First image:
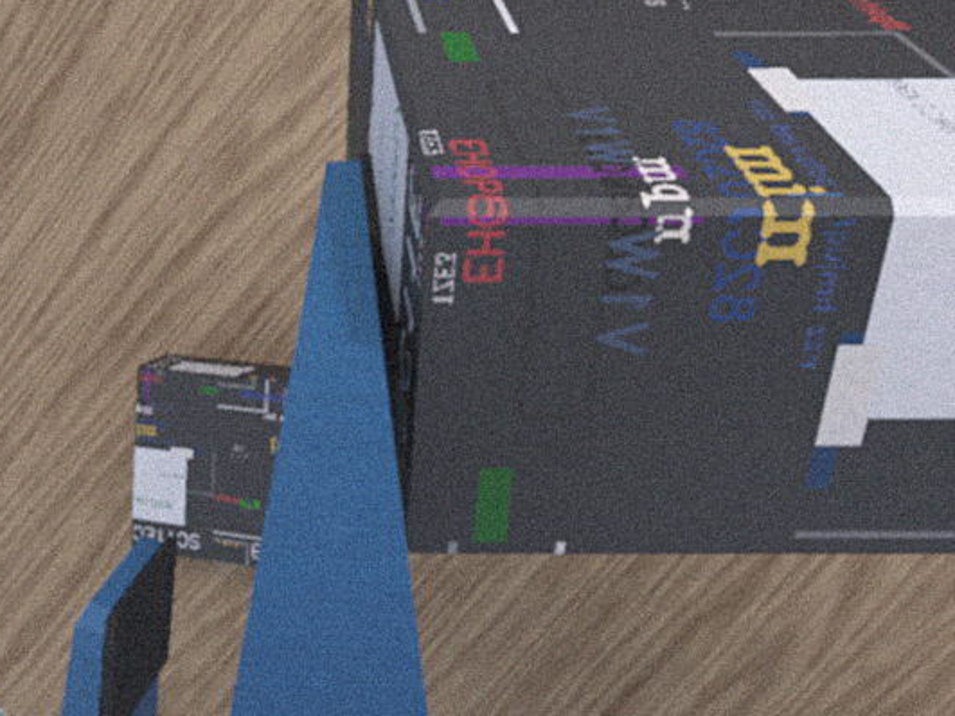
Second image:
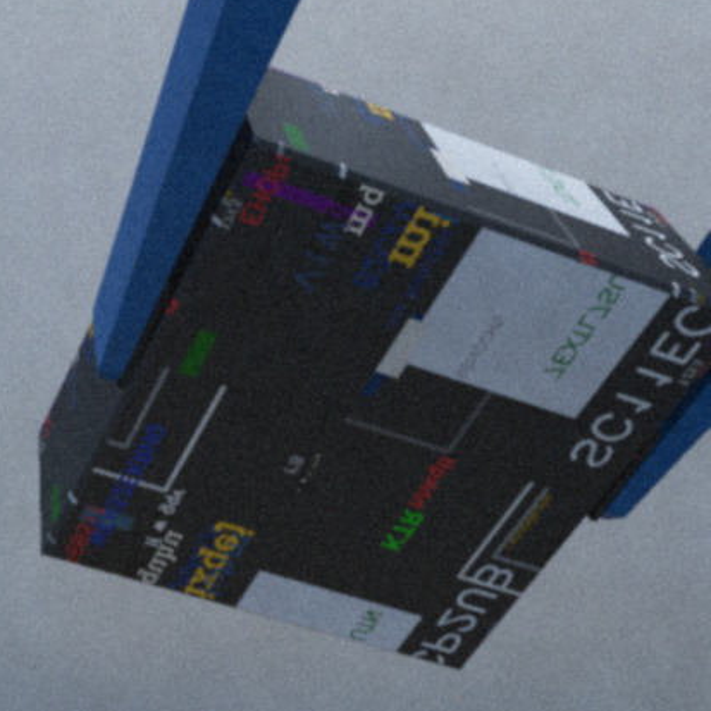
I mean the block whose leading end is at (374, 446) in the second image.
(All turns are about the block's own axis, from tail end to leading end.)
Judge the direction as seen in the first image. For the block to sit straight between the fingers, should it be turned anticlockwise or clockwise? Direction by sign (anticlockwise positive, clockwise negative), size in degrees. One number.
-2

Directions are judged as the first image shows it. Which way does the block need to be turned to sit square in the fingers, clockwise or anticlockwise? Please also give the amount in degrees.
clockwise, 2 deg

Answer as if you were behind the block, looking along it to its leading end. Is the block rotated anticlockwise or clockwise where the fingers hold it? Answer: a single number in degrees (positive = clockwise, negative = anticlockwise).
-2

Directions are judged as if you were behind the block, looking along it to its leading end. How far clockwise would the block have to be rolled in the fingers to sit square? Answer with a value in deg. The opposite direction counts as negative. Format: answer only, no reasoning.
2
